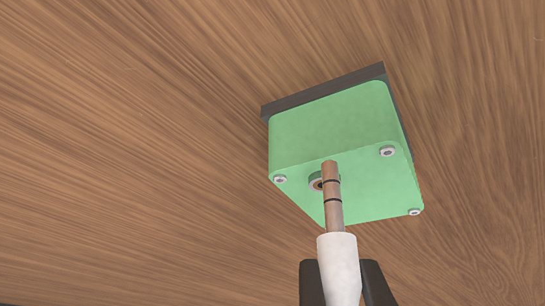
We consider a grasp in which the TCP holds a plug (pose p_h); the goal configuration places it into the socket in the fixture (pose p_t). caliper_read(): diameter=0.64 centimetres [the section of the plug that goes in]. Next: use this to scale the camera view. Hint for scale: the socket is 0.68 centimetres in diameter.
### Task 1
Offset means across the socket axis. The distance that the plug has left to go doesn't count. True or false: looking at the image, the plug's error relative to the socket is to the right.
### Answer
True
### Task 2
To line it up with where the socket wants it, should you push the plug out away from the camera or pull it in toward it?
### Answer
Push out
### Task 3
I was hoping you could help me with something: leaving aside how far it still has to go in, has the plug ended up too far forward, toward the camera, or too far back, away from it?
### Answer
forward
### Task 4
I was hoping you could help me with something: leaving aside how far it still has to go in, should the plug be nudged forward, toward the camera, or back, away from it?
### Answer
back
